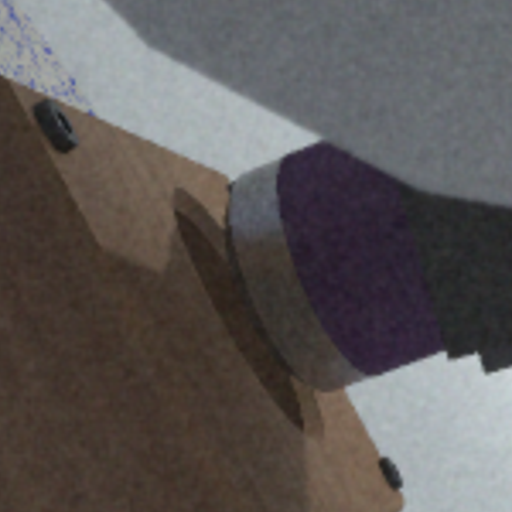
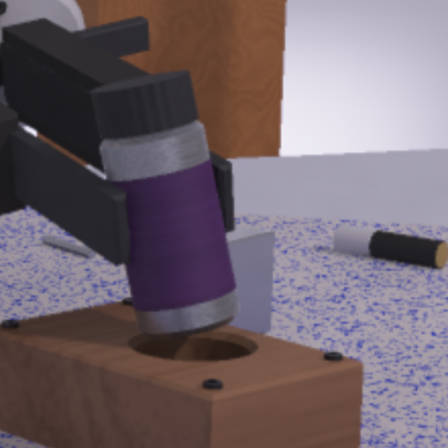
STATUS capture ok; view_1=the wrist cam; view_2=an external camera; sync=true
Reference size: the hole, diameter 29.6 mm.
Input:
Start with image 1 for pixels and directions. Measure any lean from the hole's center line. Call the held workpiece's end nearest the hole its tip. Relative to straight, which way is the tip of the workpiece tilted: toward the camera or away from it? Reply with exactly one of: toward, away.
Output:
away
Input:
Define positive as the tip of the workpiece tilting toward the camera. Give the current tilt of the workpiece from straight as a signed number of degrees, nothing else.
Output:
-11
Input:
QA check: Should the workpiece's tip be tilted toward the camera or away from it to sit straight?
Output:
The tip should be tilted 11° toward the camera.
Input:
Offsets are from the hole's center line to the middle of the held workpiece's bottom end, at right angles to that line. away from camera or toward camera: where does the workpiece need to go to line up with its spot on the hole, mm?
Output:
away from camera, 1.9 mm
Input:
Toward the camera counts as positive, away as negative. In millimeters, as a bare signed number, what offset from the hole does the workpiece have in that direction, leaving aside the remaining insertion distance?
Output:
1.9
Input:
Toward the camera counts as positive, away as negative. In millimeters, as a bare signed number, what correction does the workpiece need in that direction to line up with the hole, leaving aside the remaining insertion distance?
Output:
-1.9
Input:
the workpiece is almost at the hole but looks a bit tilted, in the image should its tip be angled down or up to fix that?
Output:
its tip should be angled down.
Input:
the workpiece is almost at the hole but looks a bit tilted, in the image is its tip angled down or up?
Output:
its tip is angled up.
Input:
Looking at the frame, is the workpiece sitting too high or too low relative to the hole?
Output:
Too high
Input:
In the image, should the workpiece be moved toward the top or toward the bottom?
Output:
Bottom
